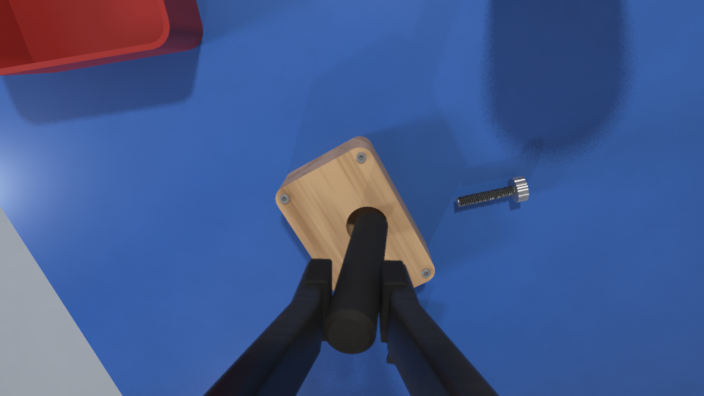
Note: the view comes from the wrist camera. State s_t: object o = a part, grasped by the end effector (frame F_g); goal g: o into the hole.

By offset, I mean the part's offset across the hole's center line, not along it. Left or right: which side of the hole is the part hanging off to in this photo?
right

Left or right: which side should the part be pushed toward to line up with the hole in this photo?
left

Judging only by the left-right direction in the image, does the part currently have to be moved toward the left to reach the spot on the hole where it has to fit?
Yes

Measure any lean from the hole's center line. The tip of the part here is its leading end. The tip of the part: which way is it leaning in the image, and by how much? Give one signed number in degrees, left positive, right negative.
-6.1°

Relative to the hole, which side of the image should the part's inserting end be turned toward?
Left

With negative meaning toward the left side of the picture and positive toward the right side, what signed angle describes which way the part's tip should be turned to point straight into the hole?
-6.1°

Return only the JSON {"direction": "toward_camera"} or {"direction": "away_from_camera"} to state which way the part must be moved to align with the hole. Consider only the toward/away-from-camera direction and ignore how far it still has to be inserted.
{"direction": "away_from_camera"}

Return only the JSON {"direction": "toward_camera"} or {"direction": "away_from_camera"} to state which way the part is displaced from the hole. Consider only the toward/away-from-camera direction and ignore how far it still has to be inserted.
{"direction": "toward_camera"}

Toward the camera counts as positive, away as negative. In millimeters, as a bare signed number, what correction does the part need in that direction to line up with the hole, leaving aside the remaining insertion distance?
-1.4
